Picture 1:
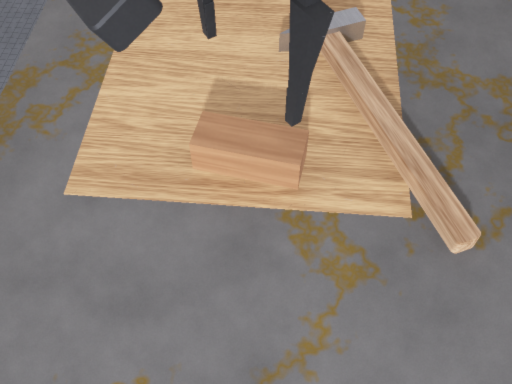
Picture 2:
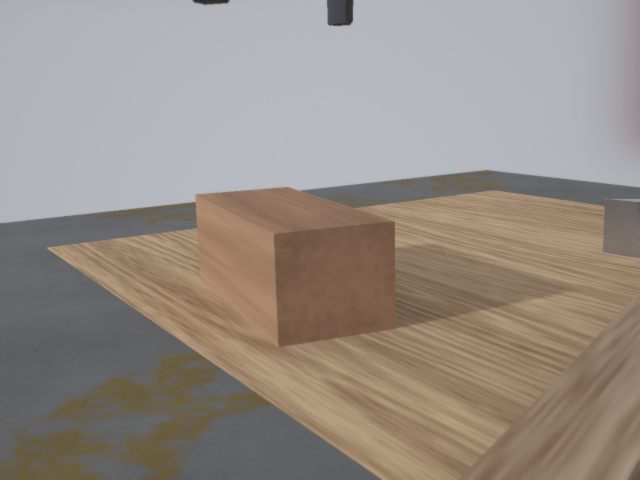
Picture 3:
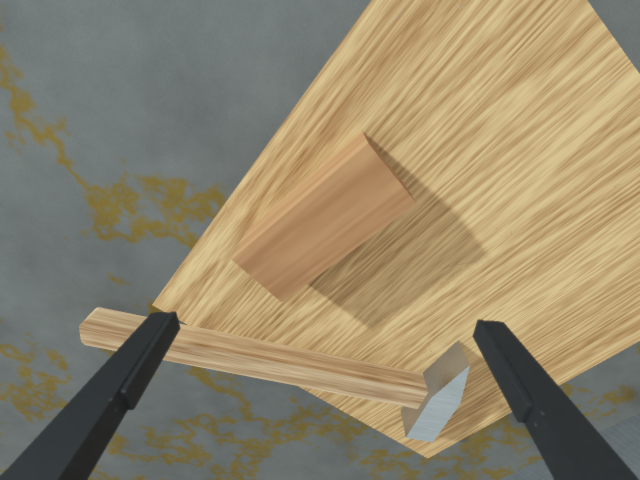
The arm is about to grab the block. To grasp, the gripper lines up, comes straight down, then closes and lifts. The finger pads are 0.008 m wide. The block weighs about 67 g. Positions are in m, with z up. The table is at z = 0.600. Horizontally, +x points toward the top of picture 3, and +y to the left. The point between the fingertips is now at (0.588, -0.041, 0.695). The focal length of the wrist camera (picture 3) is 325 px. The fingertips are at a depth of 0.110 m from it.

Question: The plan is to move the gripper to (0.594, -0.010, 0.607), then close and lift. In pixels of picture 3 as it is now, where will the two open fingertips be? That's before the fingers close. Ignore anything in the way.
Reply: (186, 205) and (361, 209)

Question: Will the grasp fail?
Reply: Yes

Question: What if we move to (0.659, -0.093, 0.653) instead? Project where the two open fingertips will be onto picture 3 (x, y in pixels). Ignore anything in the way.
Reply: (333, 84) and (626, 87)
